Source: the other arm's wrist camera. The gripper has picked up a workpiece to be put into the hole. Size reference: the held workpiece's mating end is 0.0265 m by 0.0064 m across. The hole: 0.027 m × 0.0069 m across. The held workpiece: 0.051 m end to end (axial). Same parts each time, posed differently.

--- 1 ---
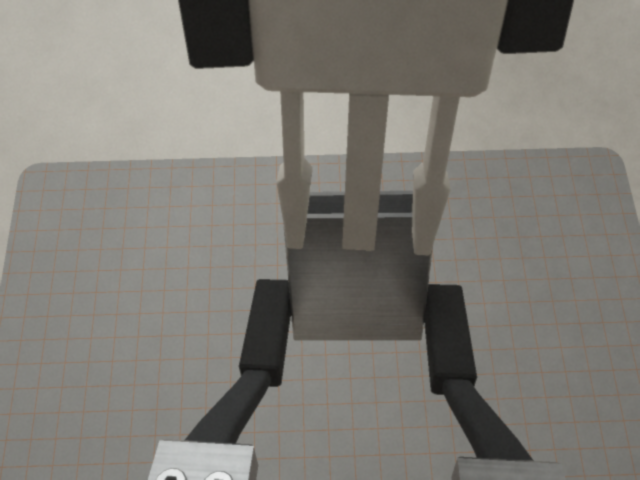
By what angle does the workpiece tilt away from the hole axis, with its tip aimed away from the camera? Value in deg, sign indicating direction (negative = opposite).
4
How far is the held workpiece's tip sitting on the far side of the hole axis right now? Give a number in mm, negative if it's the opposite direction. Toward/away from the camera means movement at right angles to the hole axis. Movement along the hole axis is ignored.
-17
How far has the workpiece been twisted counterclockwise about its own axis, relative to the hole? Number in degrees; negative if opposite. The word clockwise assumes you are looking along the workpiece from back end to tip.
-3
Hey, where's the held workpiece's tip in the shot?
[358, 239]
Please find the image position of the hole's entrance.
[358, 203]
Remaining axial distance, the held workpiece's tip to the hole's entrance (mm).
4 mm

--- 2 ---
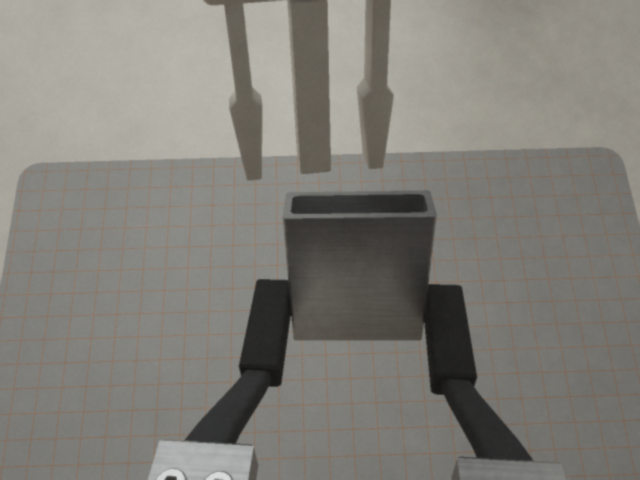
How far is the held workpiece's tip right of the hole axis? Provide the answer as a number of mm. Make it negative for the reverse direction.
-8
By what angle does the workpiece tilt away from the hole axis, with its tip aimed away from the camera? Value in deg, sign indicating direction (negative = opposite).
0
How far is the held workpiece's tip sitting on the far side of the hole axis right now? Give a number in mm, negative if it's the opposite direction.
-7
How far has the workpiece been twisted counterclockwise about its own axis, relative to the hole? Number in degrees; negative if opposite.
9
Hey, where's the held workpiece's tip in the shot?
[313, 165]
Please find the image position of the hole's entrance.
[358, 203]
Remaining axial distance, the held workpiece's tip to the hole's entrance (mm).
13 mm

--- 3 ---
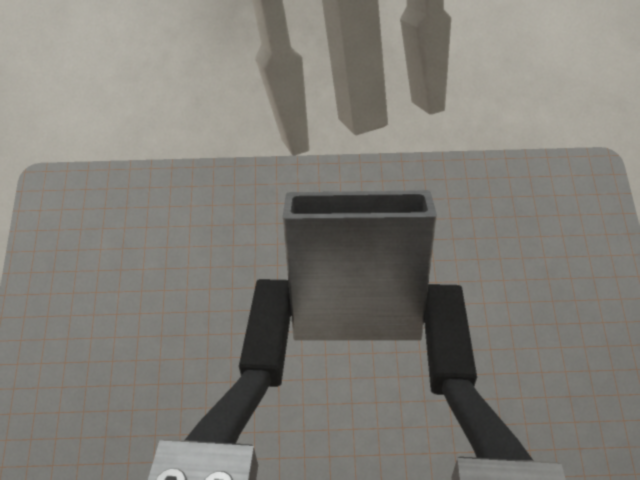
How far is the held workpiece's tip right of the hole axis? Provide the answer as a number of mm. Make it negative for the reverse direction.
1
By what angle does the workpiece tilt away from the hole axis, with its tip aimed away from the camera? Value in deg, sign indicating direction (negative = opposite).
1
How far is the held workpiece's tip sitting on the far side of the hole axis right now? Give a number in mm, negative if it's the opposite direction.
-17
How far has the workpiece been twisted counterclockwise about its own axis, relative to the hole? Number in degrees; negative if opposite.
20
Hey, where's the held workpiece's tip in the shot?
[362, 124]
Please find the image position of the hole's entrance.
[358, 203]
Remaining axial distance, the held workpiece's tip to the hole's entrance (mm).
25 mm

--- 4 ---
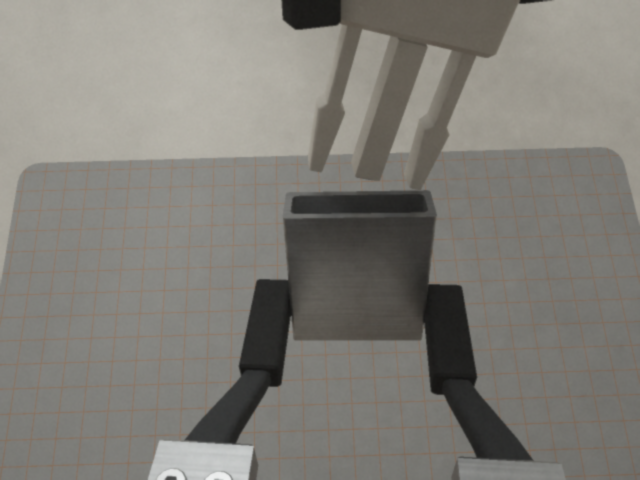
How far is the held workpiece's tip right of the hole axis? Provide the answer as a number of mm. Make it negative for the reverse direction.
1
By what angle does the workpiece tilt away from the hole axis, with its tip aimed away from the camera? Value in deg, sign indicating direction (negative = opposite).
-2
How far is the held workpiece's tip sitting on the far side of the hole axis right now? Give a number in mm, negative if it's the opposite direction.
7
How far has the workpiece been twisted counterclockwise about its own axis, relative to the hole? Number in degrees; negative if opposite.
6
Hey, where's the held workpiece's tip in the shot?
[364, 172]
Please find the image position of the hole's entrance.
[358, 203]
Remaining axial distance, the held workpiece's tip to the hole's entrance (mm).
3 mm

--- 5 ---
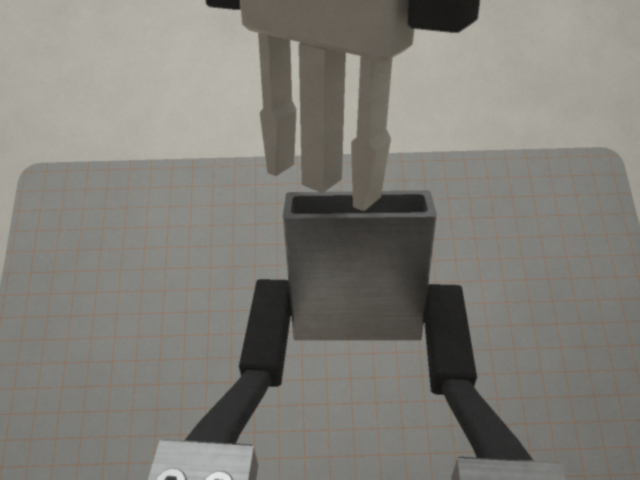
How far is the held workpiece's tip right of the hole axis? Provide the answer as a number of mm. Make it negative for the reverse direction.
-7
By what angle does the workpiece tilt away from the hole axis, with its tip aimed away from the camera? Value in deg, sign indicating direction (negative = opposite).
1
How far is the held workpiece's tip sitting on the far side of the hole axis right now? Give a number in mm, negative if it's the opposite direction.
1
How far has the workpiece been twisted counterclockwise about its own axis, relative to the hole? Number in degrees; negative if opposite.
-35
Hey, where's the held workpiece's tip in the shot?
[321, 183]
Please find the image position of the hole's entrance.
[358, 203]
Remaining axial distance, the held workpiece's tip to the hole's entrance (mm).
4 mm

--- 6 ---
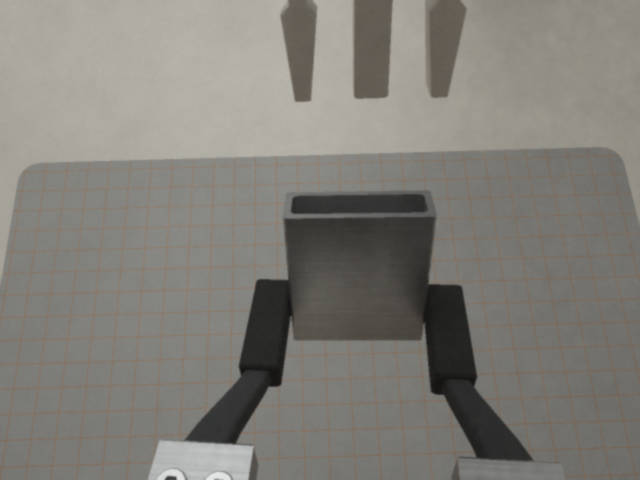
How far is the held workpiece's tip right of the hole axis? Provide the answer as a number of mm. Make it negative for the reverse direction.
2
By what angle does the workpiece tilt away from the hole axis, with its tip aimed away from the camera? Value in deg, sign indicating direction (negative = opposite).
1
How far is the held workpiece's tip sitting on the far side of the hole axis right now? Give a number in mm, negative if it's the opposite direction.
-8
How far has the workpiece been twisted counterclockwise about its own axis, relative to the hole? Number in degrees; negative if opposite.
1
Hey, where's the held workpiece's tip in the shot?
[369, 91]
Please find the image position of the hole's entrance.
[358, 203]
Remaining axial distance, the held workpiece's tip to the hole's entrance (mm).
26 mm

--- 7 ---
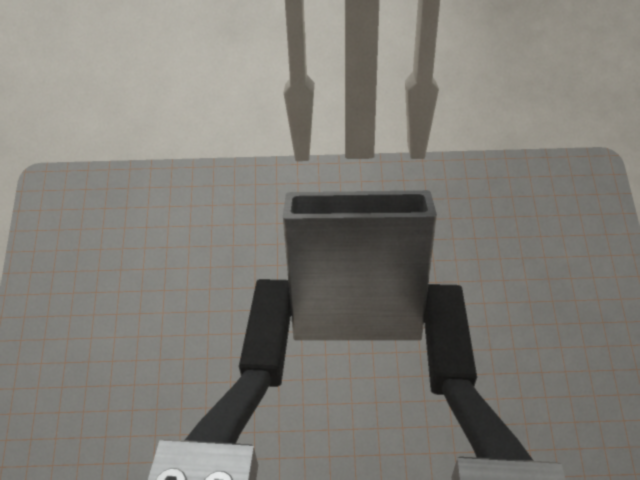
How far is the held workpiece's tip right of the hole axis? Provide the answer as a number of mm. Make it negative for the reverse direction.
0
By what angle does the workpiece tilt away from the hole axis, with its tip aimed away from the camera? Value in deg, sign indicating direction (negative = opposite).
0
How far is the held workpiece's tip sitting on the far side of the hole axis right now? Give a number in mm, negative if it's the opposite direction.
0
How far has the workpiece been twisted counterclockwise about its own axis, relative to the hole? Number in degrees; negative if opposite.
0
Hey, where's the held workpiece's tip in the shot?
[359, 152]
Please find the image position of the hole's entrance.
[358, 203]
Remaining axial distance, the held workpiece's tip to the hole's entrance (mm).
12 mm

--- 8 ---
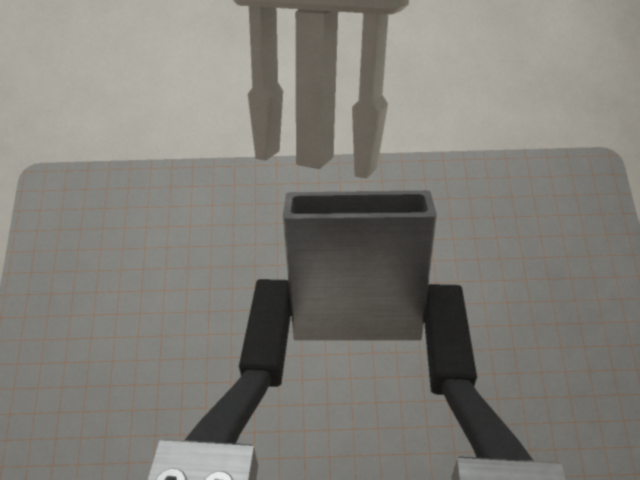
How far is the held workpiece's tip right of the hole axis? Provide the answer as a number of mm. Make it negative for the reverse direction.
-9
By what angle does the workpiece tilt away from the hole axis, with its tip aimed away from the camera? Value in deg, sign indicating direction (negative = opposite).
-7
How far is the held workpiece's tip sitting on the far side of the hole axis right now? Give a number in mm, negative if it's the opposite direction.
3
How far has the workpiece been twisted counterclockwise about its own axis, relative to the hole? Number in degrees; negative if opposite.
-22
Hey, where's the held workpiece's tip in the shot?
[315, 162]
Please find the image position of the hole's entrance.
[358, 203]
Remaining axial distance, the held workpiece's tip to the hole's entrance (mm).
8 mm
